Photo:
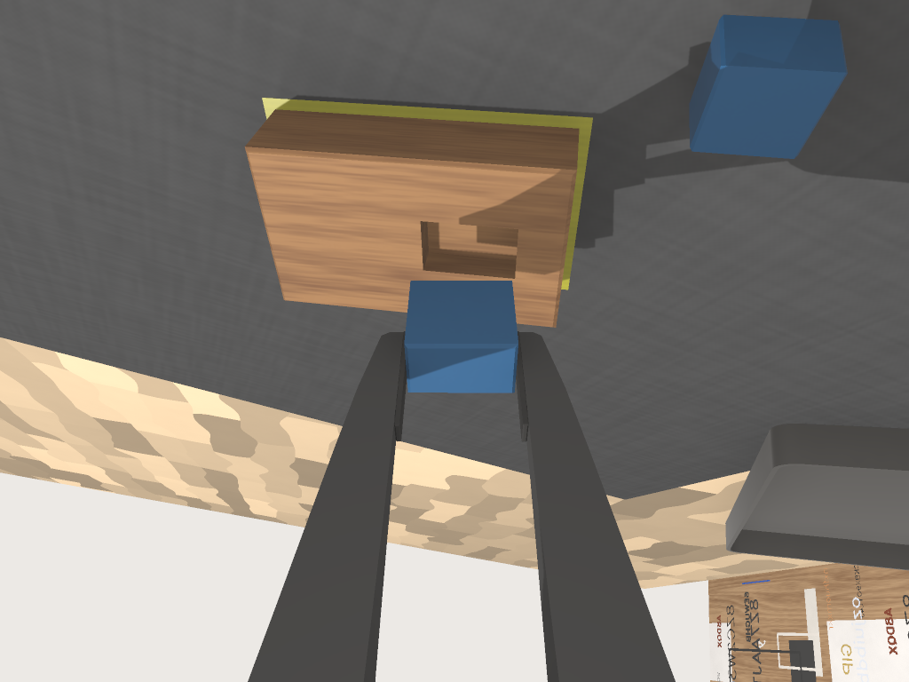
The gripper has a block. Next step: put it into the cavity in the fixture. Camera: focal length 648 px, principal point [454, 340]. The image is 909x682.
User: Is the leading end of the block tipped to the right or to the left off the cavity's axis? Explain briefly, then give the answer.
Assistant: Leading end at [461, 303]
20 mm back along its center line: [461, 362]
If it were straight, that would be at [446, 365]
The difference has a component of 13.5 px to the right
At about 4.79 px/mm, that's 13.5 / 4.79 = 2.8 mm
Its tail end leans asin(2.8 / 20) = 8° that way, so its leading end points to the left
Final answer: Left

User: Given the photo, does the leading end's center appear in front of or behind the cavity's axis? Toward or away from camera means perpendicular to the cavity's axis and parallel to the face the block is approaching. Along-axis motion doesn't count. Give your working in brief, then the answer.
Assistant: Leading end at [461, 303], cavity at [468, 250]
Gap along the axis ≈ 18.0 mm
Pushed straight in, it lands at [472, 256]
Its miss has a component of 5.3 px away from the viewer
Scale that way ≈ 3.21 px/mm
Offset = 5.3 / 3.21 = 1.7 mm
Final answer: Behind

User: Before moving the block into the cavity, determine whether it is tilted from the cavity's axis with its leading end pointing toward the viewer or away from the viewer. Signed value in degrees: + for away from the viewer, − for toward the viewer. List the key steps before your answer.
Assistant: If it were straight, the block would be seen about 42° from end-on
It's seen about 38° from end-on
Its tail end leans 42 - 38 = 4° toward the viewer, so its leading end points away from the viewer
Final answer: 4

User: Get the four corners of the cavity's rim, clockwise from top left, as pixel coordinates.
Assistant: [420, 221], [518, 229], [515, 278], [423, 270]

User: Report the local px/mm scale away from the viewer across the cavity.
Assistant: 3.2
